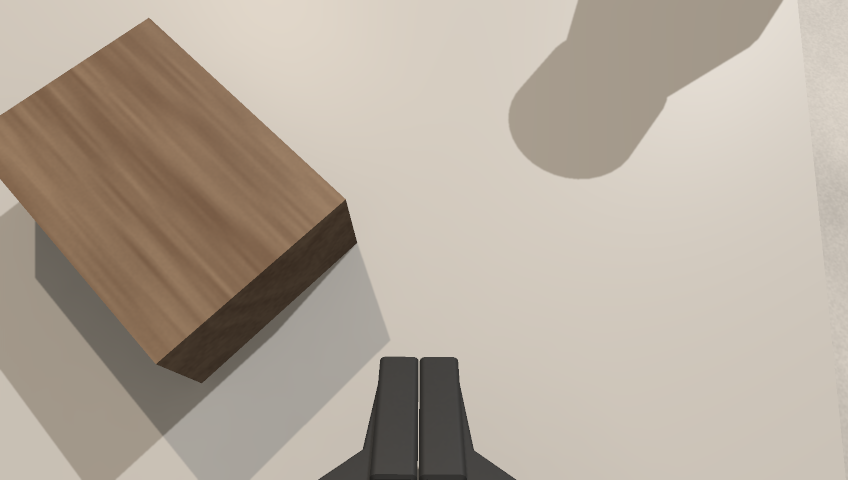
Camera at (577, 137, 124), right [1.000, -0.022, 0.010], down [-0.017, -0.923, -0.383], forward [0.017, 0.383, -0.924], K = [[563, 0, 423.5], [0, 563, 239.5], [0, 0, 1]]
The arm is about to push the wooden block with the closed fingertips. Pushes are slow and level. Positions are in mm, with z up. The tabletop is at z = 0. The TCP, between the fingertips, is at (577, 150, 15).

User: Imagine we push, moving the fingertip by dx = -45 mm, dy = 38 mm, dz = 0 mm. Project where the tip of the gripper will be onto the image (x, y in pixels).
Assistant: (206, 220)

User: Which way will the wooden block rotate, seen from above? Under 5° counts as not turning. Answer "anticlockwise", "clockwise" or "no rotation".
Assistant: no rotation
